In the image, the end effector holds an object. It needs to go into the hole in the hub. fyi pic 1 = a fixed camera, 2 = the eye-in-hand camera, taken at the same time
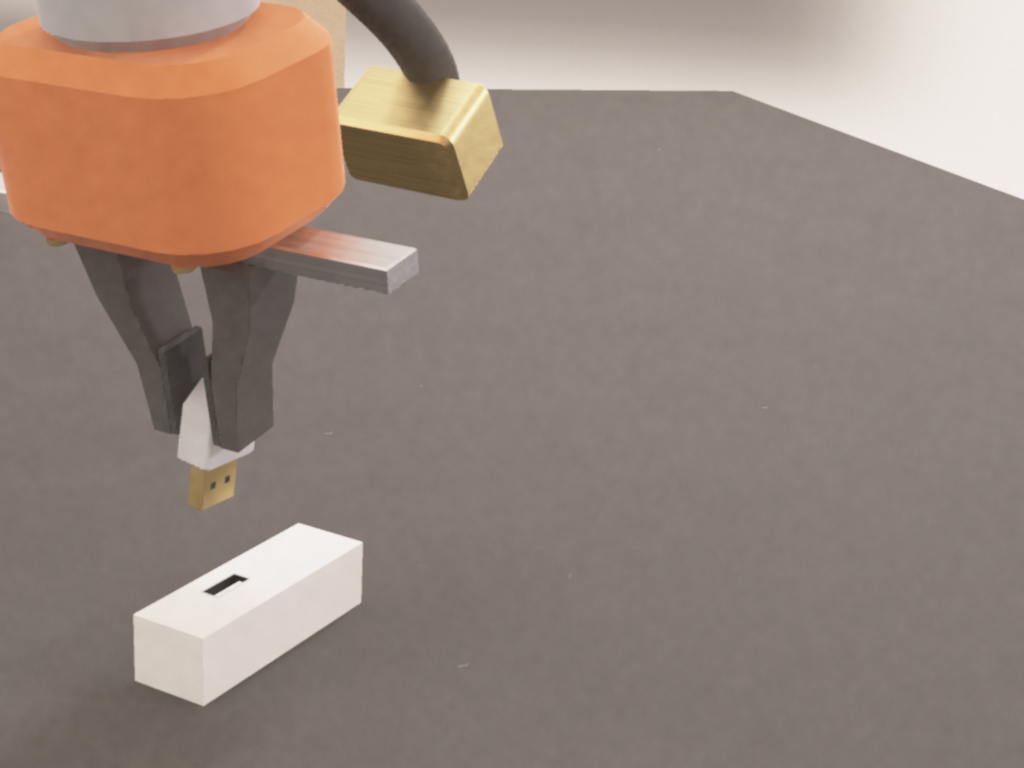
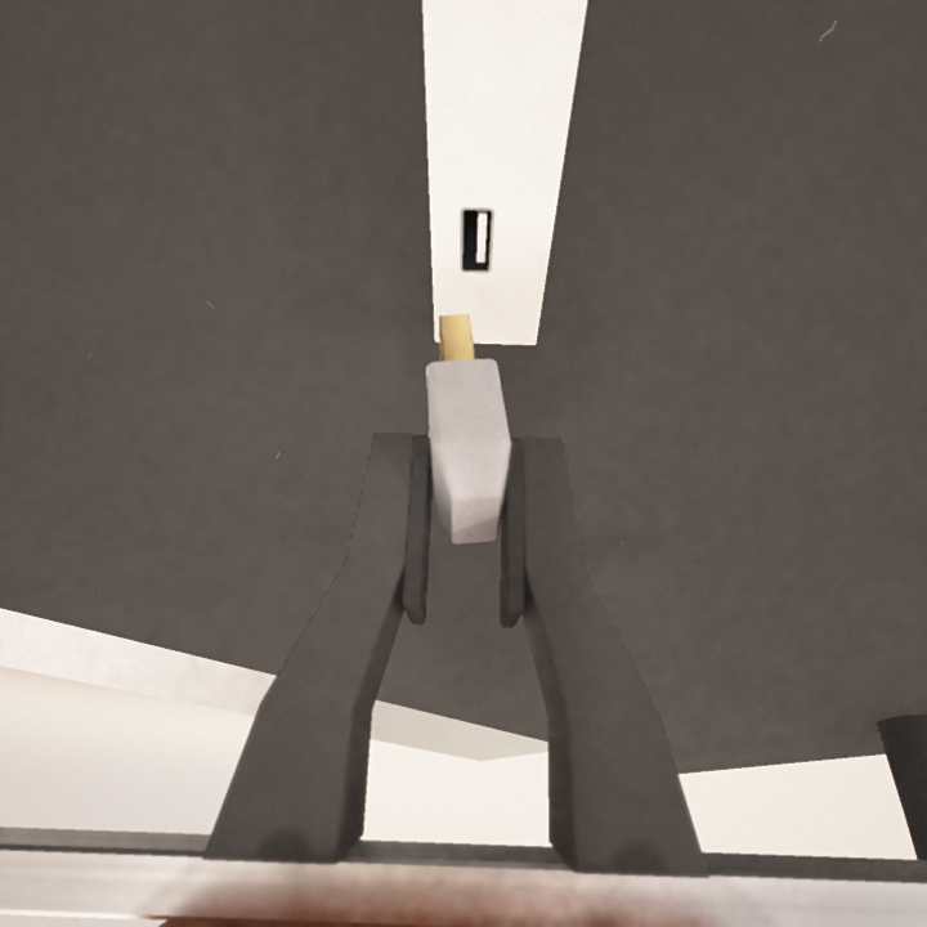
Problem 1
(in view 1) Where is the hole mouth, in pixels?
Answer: (226, 585)
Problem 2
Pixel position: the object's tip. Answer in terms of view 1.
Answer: (210, 500)
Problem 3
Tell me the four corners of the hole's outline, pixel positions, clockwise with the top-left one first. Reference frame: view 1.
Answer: (202, 592), (234, 573), (249, 578), (217, 597)
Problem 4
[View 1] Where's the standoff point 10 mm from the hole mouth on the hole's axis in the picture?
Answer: (225, 547)
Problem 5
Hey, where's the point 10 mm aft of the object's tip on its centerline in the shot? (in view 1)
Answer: (214, 462)
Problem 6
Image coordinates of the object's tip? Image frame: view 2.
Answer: (453, 343)
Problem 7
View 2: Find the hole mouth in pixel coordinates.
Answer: (476, 241)
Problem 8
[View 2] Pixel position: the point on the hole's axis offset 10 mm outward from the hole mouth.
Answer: (475, 280)
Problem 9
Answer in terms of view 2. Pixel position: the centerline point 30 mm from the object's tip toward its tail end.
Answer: (473, 509)
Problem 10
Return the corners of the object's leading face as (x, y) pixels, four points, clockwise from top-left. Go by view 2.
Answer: (438, 314), (469, 312), (467, 369), (440, 371)
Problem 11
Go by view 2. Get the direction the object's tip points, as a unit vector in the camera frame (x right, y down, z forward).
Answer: [-0.09, -0.81, 0.58]
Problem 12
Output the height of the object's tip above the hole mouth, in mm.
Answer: 22.3 mm
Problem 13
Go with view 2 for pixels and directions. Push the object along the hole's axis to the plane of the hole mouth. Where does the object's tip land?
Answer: (458, 251)
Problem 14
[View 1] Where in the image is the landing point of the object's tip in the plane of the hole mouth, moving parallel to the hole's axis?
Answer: (210, 585)
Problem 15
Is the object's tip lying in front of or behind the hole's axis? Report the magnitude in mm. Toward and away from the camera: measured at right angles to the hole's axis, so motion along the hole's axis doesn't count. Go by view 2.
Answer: behind, 2.1 mm
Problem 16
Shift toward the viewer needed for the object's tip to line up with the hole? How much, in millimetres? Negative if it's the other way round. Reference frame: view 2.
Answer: +2.1
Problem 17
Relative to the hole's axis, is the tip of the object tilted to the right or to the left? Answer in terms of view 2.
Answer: left
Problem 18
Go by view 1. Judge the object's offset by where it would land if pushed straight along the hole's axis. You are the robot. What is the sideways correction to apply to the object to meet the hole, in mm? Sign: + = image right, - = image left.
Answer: +3.6 mm
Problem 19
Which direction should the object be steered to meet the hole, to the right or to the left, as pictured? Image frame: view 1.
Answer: It should be steered to the right.
